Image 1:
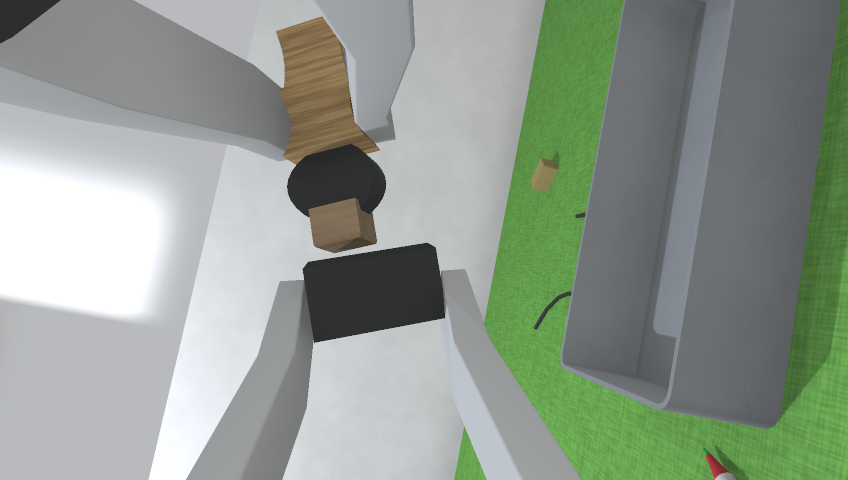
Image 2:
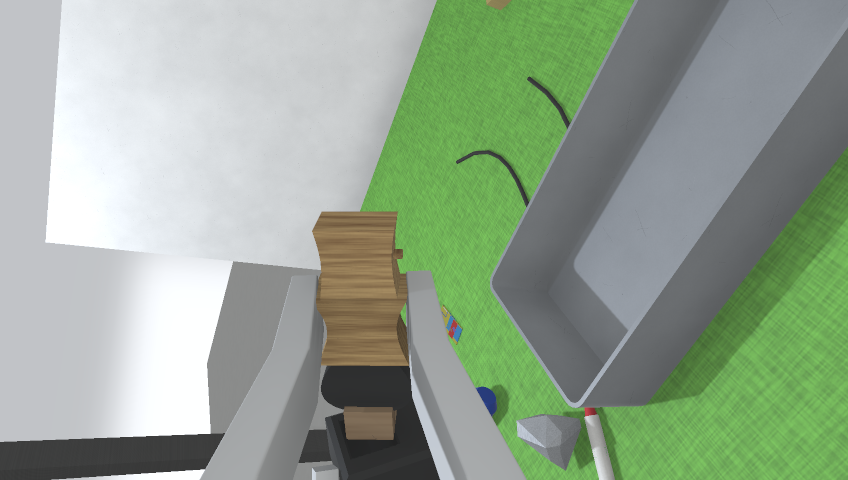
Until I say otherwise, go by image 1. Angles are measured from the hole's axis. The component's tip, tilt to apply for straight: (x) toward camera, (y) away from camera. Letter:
y

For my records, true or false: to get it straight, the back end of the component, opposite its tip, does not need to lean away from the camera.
True

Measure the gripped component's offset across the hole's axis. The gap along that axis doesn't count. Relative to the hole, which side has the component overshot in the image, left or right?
Right

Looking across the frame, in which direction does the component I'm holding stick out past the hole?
To the right.
